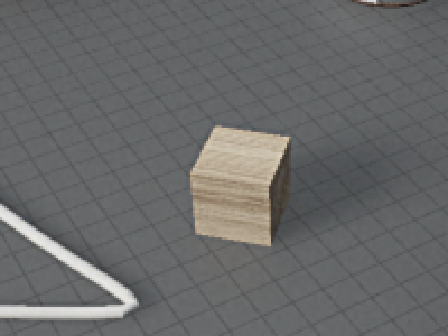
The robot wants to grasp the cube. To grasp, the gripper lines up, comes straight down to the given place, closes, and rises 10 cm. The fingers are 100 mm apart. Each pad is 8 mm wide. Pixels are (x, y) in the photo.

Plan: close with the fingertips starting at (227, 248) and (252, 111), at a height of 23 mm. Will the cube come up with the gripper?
Yes.
